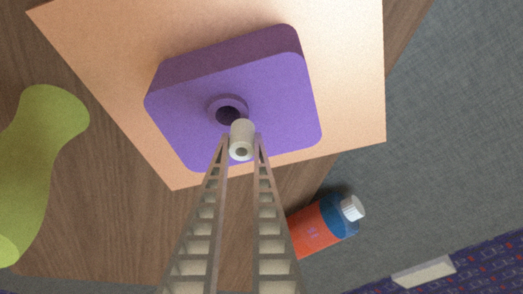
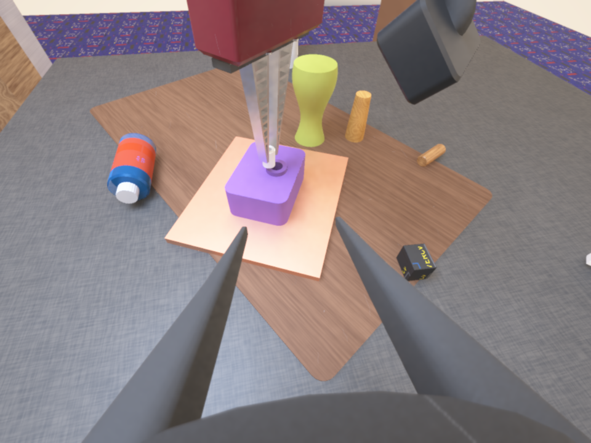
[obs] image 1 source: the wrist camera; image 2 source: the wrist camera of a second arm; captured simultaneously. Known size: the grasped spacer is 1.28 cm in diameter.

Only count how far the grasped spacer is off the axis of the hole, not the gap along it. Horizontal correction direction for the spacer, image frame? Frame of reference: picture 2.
right
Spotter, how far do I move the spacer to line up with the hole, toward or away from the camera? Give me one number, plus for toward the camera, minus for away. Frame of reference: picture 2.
-4 mm
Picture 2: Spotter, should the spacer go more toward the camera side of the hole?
No
